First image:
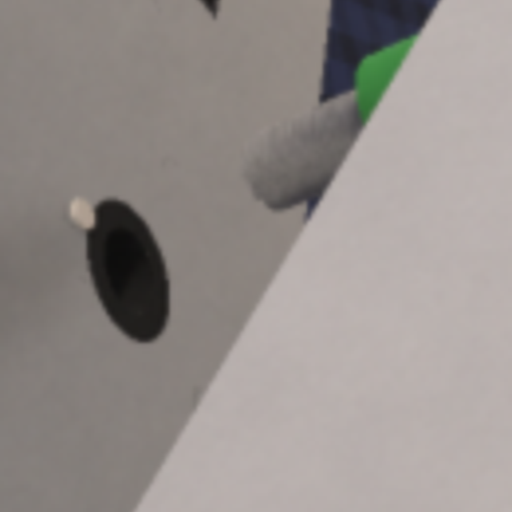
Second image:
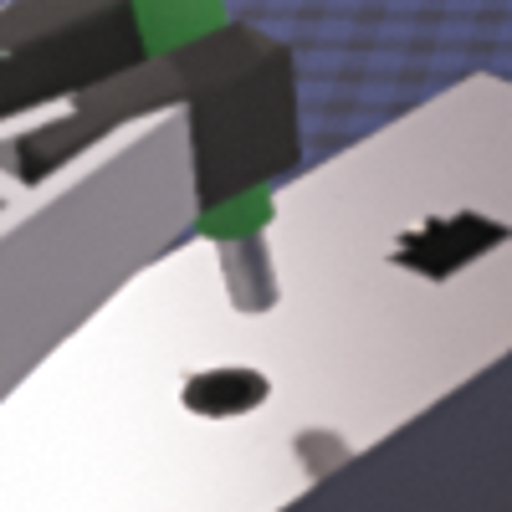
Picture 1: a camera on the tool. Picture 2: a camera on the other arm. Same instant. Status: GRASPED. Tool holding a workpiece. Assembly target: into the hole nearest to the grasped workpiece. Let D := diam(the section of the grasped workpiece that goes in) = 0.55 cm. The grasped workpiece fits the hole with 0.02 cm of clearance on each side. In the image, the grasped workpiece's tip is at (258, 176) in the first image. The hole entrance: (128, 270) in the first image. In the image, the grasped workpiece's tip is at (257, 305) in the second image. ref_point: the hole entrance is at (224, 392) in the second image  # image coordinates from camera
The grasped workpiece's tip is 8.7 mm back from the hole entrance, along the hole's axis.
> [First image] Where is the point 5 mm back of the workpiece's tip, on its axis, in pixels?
(319, 150)

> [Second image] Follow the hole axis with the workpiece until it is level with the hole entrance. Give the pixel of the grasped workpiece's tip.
(267, 371)

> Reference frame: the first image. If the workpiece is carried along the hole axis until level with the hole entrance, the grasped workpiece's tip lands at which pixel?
(147, 217)

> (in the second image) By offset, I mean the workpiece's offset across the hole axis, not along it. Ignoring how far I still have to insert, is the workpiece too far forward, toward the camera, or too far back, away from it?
It's too far back.

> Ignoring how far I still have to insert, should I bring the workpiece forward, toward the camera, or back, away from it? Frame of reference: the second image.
I should bring it forward.

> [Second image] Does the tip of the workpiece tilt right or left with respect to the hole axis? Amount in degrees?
right, 5°

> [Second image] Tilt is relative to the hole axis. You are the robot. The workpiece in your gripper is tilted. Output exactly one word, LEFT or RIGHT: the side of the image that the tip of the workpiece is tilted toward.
RIGHT

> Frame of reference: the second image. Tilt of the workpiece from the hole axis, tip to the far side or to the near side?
near side

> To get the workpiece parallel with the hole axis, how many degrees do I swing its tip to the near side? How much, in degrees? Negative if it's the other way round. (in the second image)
-3

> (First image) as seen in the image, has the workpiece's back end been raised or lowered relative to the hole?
it's been raised.

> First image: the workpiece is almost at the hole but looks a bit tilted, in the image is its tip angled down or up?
its tip is angled down.
